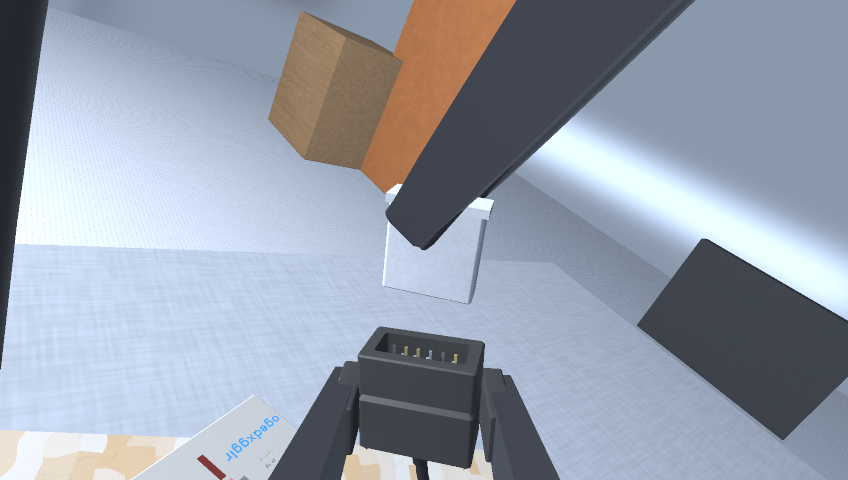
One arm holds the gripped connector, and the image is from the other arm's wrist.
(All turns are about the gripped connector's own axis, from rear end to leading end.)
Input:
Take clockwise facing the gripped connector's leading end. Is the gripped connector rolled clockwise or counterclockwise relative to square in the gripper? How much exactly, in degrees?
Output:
clockwise, 11°
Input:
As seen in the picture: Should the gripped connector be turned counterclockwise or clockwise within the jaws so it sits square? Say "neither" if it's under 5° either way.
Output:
clockwise
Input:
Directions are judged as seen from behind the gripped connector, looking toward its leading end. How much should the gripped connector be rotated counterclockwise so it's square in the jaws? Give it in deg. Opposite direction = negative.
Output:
-11
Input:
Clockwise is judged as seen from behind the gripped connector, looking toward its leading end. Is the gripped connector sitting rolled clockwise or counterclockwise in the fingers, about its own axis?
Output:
counterclockwise
